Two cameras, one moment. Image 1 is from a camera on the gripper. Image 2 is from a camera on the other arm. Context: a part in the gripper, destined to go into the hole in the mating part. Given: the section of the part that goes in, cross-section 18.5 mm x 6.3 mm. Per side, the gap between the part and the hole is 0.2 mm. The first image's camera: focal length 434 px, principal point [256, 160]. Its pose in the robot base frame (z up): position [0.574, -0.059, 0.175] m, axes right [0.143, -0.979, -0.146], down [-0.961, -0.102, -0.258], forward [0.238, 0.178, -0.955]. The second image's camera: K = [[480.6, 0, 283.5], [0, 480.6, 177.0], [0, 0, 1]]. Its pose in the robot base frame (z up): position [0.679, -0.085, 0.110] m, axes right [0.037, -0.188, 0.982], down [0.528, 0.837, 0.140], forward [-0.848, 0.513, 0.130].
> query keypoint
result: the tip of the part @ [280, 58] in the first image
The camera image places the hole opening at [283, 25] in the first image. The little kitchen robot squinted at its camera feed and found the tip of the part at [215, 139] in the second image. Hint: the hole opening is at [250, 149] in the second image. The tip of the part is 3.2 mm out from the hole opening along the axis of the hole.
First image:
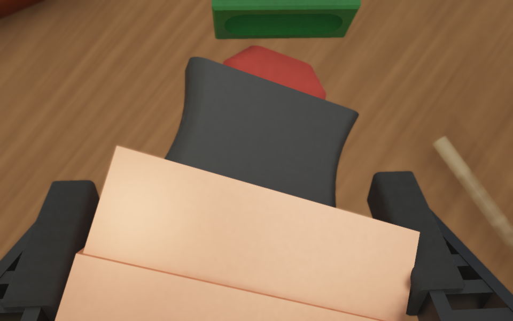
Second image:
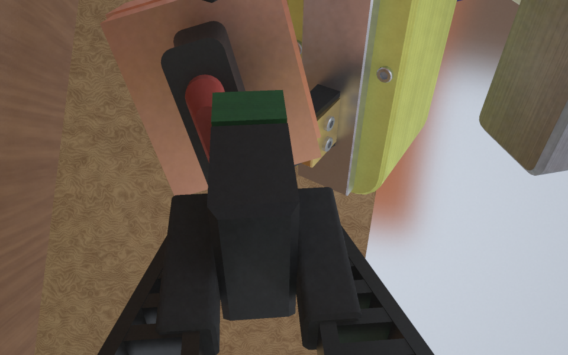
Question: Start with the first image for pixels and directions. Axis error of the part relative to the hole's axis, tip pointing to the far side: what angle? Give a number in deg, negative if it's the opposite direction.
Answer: 1
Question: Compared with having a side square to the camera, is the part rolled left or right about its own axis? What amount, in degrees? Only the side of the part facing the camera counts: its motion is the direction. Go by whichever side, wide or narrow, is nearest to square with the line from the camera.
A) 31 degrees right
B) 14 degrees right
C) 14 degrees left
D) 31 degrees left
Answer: B
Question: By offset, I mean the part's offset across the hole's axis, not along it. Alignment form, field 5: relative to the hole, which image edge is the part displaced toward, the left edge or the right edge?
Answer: Left edge
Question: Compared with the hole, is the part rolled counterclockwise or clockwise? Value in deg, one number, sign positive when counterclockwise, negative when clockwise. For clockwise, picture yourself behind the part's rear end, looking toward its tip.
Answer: -14
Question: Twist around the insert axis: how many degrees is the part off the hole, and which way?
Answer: 14°, clockwise
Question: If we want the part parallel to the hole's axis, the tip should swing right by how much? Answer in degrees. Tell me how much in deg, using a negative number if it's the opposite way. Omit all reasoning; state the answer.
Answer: -16
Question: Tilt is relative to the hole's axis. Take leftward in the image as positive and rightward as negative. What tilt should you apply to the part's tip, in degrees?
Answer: 16°
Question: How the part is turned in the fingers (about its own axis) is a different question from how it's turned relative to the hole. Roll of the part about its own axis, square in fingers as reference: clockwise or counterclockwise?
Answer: clockwise
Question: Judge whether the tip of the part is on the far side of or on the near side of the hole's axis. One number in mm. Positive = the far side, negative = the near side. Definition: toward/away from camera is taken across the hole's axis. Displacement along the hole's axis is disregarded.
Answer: 6
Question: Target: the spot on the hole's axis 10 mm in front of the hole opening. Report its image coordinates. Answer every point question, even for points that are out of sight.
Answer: [286, 84]
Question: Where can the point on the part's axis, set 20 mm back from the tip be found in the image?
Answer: [252, 171]
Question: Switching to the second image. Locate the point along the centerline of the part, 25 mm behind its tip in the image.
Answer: [220, 94]
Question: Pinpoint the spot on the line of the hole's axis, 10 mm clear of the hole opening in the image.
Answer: [249, 113]
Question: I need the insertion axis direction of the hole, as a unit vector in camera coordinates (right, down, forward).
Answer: [0.08, 0.67, -0.74]
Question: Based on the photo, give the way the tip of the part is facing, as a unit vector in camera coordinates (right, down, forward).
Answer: [0.09, 0.44, -0.89]
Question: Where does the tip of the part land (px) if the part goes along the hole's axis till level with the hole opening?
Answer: [215, 151]
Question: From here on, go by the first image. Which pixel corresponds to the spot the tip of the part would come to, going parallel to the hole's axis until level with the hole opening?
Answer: [279, 41]
